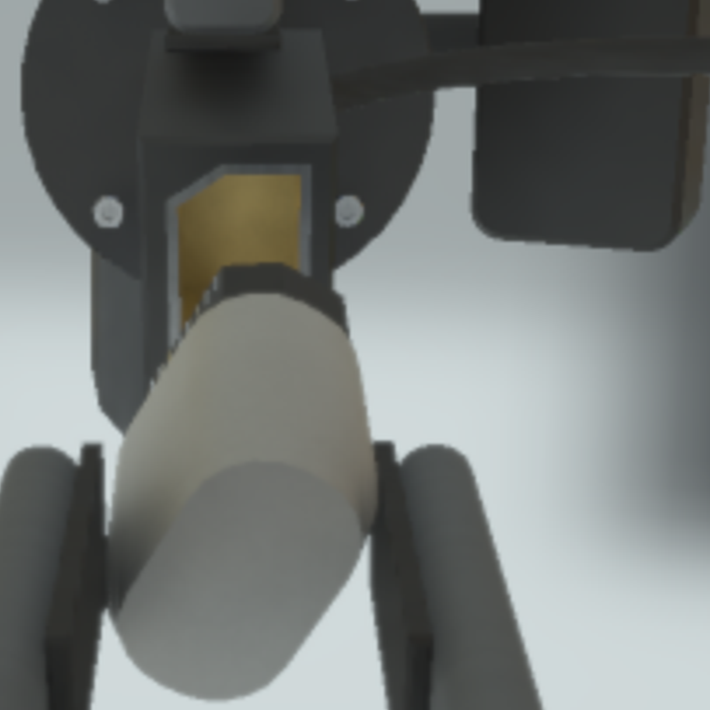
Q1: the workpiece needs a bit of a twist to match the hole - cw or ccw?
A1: ccw
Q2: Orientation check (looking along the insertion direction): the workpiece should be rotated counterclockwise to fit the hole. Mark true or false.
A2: True
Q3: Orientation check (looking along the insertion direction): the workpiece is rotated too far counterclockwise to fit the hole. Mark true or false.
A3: False
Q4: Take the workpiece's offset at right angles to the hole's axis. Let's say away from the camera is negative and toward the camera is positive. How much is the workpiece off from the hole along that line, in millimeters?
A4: -2.2 mm
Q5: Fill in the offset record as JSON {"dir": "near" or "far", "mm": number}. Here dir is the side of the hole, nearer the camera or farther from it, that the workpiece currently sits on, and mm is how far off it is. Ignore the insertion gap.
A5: {"dir": "far", "mm": 2.2}
